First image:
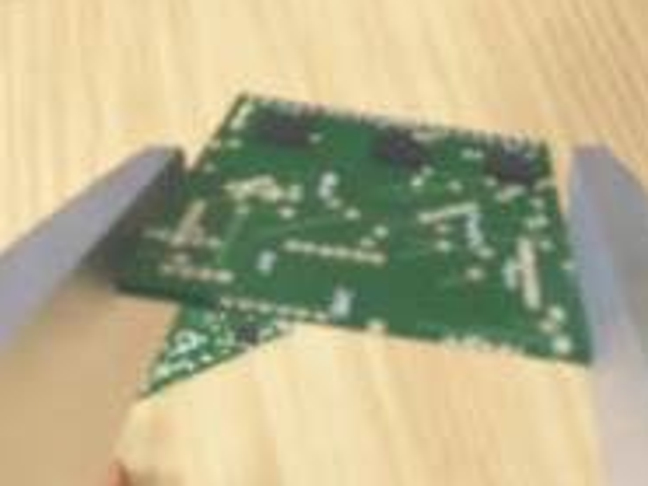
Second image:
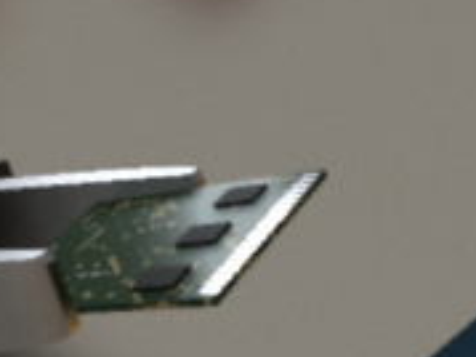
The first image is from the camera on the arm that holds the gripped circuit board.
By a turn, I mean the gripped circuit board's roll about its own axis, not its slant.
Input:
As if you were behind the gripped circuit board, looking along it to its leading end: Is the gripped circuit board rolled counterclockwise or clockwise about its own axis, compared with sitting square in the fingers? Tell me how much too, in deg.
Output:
10 deg clockwise
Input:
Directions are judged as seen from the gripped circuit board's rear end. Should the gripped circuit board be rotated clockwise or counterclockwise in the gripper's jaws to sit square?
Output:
counterclockwise
